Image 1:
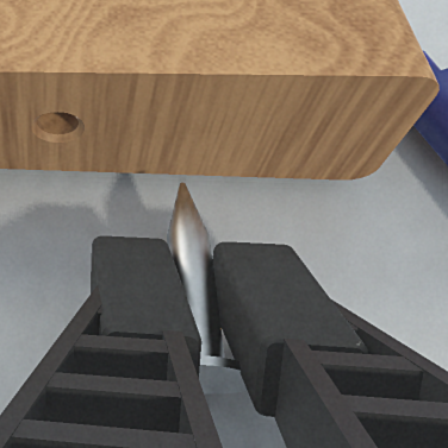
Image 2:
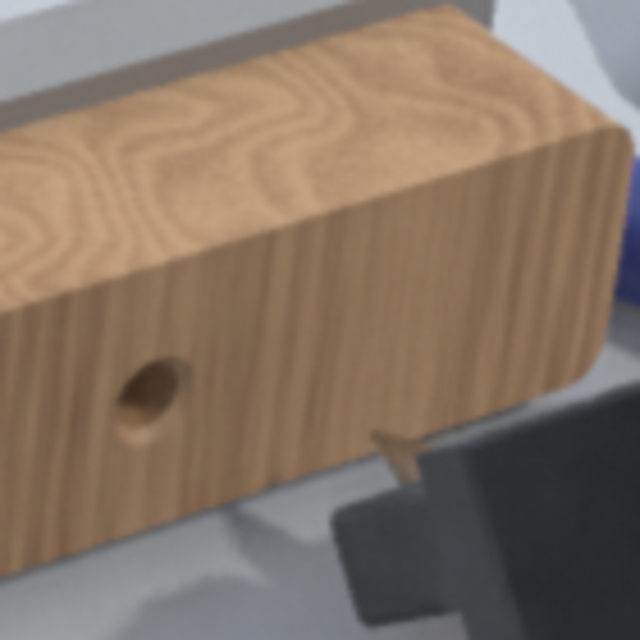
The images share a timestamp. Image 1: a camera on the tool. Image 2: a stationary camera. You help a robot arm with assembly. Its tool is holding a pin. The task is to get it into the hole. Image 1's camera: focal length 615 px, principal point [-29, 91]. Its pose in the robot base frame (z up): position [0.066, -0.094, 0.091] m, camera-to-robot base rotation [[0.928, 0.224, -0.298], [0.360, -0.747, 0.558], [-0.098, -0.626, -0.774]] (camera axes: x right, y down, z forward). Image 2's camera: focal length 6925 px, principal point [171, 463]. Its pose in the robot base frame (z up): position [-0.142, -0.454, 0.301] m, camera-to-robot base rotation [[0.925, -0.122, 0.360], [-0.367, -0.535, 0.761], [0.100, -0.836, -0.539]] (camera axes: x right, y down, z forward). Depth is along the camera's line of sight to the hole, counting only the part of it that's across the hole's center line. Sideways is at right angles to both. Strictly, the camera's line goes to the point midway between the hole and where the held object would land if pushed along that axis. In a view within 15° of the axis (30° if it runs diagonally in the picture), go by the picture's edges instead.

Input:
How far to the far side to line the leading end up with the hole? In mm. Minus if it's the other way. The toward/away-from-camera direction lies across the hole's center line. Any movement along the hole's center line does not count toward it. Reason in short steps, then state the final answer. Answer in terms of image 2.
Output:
Image 2: leading end at [374, 433], hole at [154, 400]
Image 1: leading end at [182, 183], hole at [57, 127]
Let g be the gap along the axis, d the offset away from image 2's camera, and s the offset downward in image 2
s ≈ -8.6 mm
In image 2 it looks 15.2 mm out along the axis: 0.77 g + 0.64 d + 0.01 s = 15.2
In image 1 it looks 18.2 mm across the axis (right is positive): 0.72 d - 0.69 s = 18.2
Solving: g = 5.7 mm, d = 17.0 mm
Final answer: -17.0
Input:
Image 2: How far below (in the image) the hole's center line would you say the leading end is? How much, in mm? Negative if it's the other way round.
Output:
-8.6
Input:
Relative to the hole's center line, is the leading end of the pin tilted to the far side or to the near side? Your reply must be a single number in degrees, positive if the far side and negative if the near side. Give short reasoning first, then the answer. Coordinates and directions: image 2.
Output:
If it were straight, the pin would be seen about 52° from end-on
It's seen about 51° from end-on
Its rear end leans 52 - 51 = 1° to the near side, so its leading end points to the far side
Final answer: +1
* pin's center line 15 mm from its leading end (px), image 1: [192, 283]
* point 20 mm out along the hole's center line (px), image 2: [312, 526]
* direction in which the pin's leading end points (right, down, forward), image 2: [-0.58, -0.49, 0.65]
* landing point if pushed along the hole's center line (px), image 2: [329, 398]
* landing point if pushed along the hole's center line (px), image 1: [178, 150]
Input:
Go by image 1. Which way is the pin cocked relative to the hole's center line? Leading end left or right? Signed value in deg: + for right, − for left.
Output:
+1
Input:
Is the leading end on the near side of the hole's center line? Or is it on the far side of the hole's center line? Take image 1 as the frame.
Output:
far side
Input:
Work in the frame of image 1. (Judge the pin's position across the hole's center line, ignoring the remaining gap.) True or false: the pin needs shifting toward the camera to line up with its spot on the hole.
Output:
True
